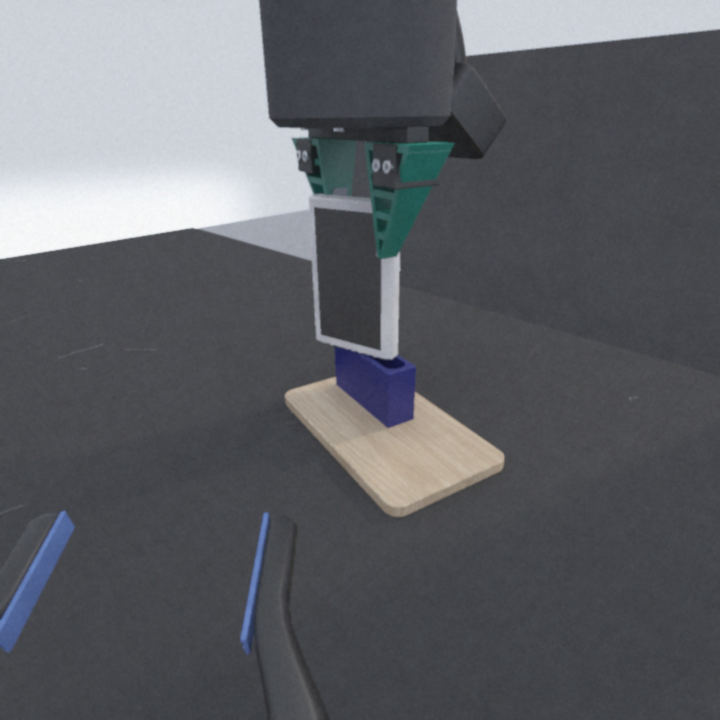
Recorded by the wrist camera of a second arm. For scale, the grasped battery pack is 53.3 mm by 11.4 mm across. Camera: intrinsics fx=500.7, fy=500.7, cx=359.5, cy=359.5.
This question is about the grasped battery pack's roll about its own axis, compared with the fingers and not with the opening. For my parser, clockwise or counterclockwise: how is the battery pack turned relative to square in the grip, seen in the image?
counterclockwise
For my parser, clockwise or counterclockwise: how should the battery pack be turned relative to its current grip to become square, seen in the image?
clockwise
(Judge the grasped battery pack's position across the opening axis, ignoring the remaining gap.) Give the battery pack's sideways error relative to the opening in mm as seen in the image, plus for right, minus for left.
-9.6 mm
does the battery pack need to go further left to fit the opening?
no
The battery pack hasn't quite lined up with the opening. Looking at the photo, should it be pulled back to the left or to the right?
It should be pulled back to the right.
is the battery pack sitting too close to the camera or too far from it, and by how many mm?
too far from the camera, 2.5 mm
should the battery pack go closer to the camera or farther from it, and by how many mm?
closer to the camera, 2.5 mm
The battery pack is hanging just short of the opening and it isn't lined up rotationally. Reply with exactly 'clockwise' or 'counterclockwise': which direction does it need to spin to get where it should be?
clockwise
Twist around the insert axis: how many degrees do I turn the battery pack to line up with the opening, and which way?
25°, clockwise
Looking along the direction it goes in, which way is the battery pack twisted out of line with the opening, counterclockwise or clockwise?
It's twisted 25° counterclockwise out of line.
